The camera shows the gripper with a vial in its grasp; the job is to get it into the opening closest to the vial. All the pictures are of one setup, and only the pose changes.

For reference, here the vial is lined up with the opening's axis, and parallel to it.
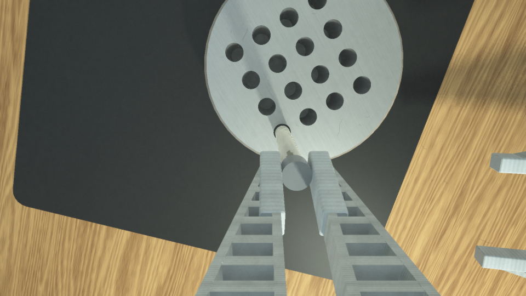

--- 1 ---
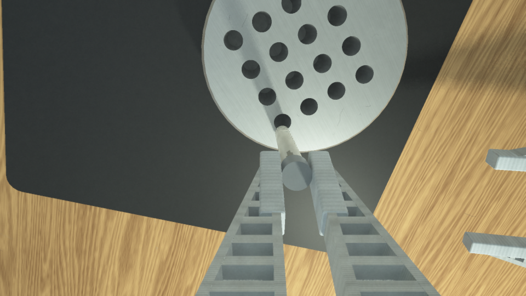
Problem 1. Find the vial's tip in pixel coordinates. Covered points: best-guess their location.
(282, 132)
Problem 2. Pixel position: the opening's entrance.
(282, 122)
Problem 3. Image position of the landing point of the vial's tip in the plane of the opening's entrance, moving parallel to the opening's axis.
(282, 131)
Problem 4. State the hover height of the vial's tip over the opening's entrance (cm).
0.25
